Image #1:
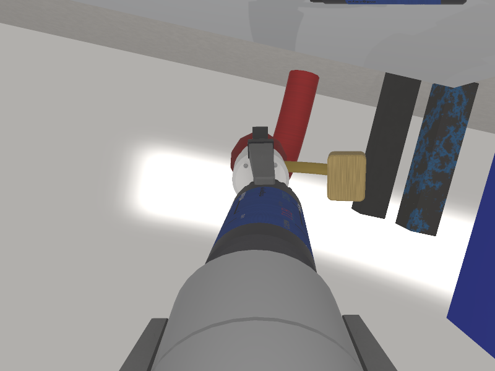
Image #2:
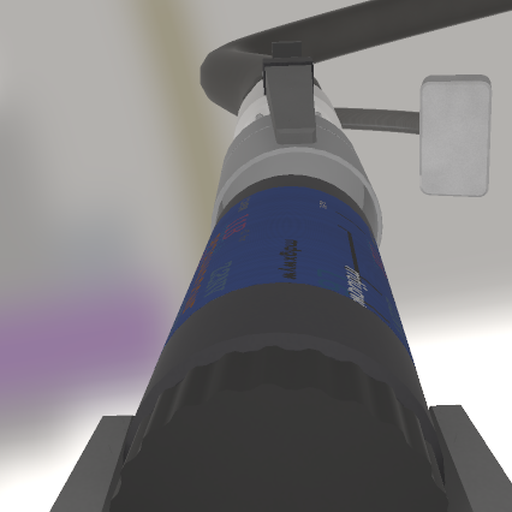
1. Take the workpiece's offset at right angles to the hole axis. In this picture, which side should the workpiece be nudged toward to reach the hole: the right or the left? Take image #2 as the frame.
It should be nudged toward the right.

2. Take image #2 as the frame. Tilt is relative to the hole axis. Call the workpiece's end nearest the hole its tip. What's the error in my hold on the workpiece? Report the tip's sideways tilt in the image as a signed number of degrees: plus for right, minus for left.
3°

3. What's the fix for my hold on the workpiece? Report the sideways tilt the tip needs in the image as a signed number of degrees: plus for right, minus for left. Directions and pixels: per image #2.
-3°

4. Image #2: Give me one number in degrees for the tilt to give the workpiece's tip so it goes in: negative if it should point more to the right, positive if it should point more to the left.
+3°

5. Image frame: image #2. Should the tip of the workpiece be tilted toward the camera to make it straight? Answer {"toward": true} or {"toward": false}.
{"toward": true}

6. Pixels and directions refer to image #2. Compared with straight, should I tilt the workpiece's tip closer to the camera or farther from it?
Closer to the camera.

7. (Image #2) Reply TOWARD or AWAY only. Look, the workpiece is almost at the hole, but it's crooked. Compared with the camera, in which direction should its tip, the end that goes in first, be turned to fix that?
TOWARD

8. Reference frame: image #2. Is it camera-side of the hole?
Yes.

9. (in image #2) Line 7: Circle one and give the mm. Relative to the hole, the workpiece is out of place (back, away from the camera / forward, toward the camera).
Forward, toward the camera, 2 mm

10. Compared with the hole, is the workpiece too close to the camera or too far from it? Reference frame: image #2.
Too close
